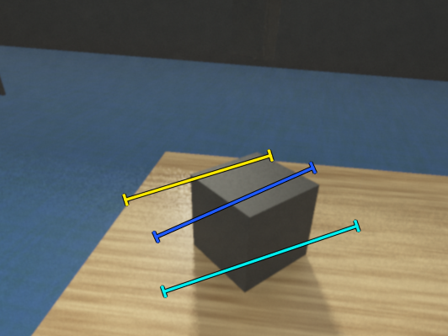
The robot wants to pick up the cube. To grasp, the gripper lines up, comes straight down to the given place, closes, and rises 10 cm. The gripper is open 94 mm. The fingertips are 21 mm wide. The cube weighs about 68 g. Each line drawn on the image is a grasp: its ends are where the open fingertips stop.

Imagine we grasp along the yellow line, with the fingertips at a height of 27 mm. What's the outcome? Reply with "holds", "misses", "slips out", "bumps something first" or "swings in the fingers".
misses
